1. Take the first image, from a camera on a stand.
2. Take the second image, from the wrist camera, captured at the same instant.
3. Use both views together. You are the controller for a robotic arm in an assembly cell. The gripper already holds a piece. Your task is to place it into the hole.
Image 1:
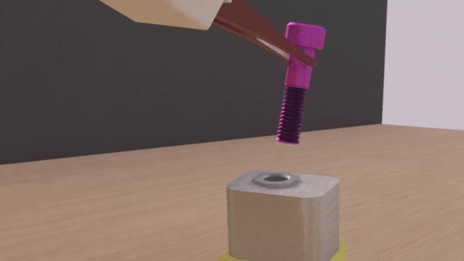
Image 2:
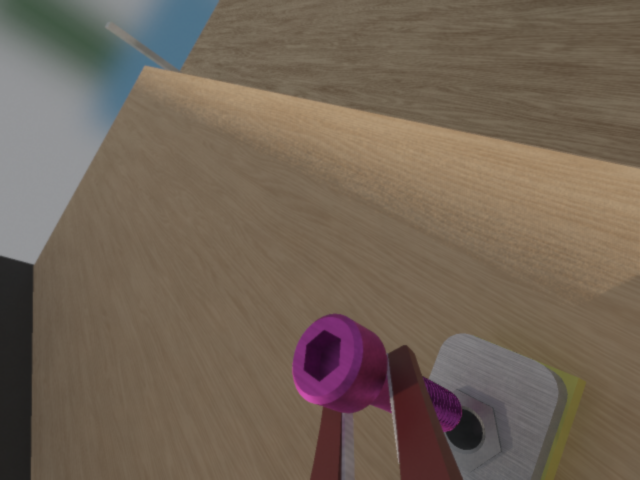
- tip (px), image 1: (287, 142)
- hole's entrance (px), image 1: (275, 177)
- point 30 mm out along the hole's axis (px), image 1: (275, 132)
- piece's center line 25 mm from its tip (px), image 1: (293, 104)
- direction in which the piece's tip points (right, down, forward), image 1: [-0.15, 0.98, 0.10]
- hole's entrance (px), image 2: (462, 429)
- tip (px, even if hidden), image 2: (443, 409)
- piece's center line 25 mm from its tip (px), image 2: (412, 396)
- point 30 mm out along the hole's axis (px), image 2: (439, 433)
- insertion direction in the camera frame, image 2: [0.57, 0.32, 0.76]
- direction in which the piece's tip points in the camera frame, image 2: [0.63, 0.47, 0.62]
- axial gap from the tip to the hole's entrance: 23.5 mm
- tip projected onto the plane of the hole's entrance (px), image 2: (460, 409)
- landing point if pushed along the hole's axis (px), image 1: (287, 177)
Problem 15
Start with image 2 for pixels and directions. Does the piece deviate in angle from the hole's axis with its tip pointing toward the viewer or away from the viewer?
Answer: toward
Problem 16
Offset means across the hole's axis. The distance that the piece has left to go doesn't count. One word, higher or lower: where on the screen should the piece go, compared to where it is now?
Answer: lower
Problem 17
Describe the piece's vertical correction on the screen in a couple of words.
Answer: Move it down
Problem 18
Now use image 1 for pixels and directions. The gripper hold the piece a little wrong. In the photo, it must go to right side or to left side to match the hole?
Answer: Left side
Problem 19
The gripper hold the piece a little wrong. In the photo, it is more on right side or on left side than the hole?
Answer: Right side
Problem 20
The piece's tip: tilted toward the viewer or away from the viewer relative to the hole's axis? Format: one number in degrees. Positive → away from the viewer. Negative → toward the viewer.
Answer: -6.6
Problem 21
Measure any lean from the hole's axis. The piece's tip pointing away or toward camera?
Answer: toward
